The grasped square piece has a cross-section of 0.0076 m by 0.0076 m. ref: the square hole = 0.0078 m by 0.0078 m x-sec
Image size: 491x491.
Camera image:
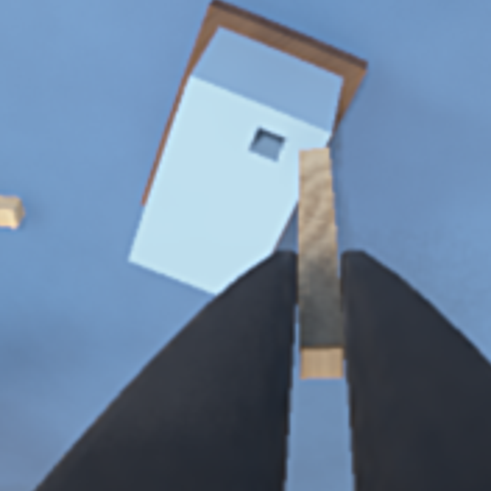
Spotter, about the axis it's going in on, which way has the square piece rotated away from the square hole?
Counterclockwise
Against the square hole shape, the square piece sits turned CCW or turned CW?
CCW
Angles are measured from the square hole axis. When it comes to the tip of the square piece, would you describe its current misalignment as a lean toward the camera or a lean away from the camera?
Away
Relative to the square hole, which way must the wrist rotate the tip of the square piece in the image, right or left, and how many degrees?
Right, 7 degrees
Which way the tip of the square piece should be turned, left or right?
It should be turned to the right.
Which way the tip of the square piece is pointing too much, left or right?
It points too much to the left.
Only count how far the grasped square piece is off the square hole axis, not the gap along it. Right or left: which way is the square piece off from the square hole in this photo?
It's off to the right.
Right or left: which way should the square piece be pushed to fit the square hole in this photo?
It should be pushed to the left.
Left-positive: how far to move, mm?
12.2 mm
